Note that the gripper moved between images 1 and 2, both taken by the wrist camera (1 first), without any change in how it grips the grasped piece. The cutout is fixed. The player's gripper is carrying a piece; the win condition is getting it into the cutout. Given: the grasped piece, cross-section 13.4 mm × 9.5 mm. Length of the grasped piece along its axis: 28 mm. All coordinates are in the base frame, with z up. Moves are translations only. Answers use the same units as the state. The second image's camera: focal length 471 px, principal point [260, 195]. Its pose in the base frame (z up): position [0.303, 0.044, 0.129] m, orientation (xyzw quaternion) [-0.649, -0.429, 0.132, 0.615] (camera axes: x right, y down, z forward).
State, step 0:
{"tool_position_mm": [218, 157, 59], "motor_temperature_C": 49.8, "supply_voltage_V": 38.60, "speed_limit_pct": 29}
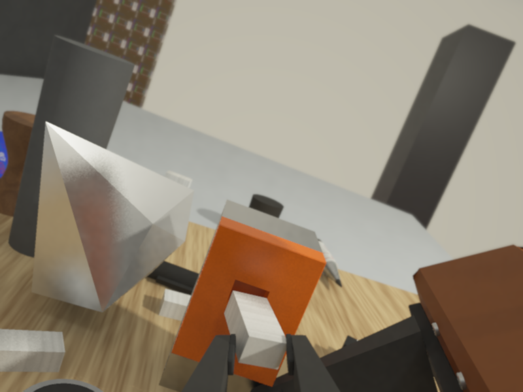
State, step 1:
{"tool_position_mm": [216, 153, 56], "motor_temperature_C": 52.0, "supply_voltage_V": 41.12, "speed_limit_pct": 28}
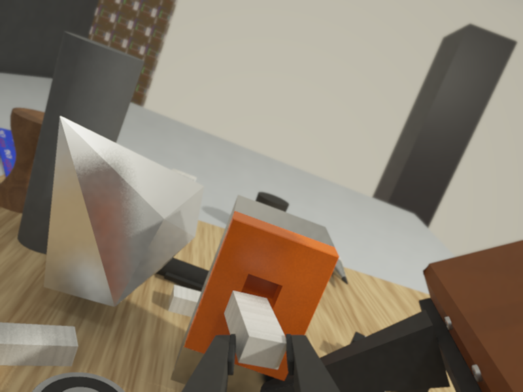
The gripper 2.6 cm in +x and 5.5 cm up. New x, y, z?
[242, 153, 111]
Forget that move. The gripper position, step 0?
[218, 157, 59]
